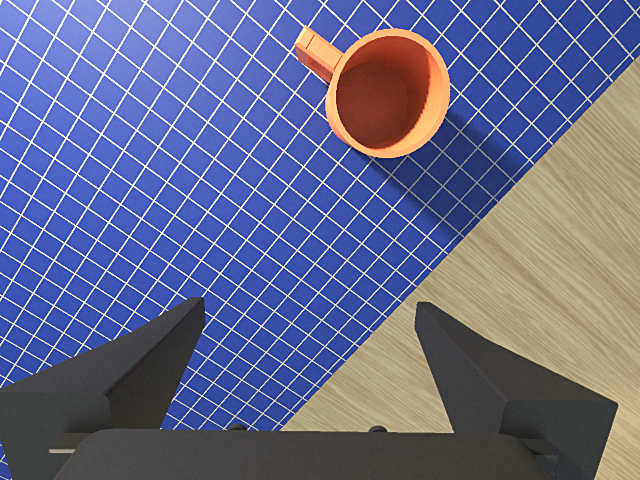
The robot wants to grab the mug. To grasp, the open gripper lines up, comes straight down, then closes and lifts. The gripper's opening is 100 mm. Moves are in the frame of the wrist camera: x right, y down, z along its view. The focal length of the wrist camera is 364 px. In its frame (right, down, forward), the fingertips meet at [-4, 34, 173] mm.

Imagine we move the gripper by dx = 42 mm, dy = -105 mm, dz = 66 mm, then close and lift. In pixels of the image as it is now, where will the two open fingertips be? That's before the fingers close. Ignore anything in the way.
[300, 130] and [452, 134]

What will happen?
It's held firmly, and lifts cleanly.
